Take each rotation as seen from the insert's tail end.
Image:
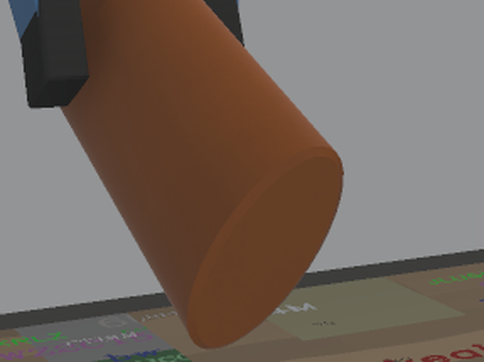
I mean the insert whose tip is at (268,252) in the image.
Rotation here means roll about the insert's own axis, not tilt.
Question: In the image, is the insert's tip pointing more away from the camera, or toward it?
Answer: toward
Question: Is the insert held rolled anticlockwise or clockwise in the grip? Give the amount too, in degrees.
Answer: anticlockwise, 29°
